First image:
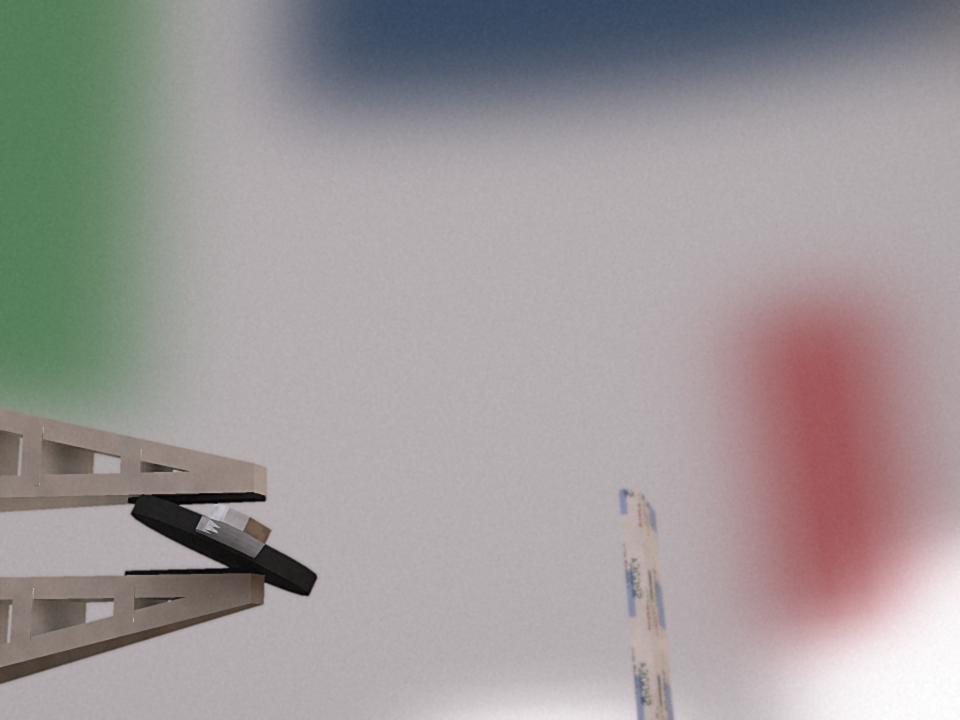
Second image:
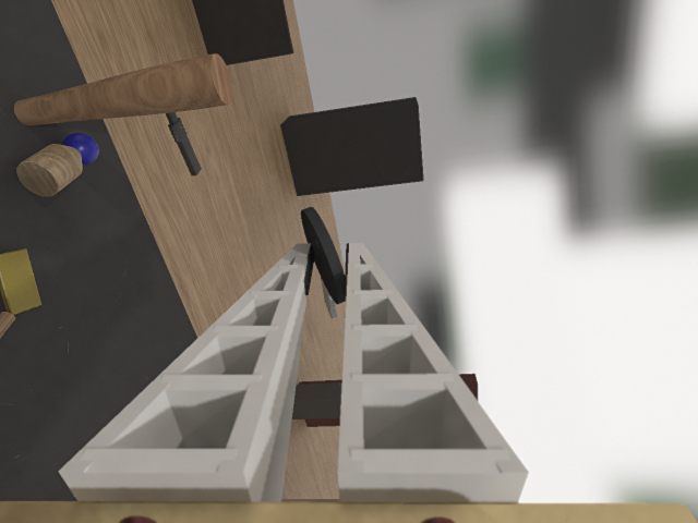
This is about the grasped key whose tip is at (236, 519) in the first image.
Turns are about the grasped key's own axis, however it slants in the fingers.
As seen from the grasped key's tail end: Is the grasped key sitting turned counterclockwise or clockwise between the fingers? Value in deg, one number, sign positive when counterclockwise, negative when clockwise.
24
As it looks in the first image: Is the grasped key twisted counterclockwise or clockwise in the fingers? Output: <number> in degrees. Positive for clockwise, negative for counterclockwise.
24
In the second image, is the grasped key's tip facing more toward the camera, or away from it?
away
